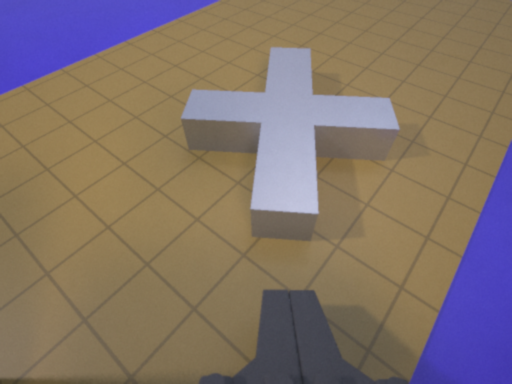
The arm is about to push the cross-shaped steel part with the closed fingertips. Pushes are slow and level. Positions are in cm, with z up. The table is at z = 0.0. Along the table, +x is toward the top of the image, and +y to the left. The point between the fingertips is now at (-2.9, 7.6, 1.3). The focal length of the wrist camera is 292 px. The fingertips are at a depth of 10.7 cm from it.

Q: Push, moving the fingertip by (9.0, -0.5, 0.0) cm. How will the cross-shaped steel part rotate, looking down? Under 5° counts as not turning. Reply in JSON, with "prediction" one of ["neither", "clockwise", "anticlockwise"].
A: {"prediction": "neither"}

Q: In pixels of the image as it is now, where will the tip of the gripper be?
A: (287, 143)

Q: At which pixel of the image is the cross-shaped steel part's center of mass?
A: (286, 124)
